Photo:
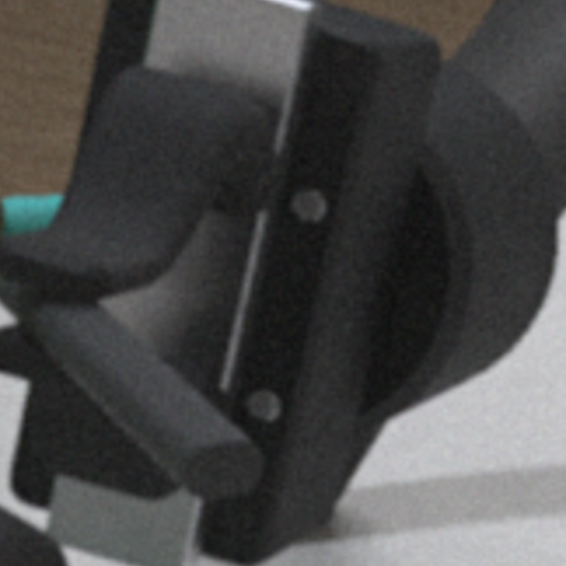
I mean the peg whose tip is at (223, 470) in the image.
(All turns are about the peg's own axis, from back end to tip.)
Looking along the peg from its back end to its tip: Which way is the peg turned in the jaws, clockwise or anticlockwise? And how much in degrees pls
Clockwise, 18 degrees
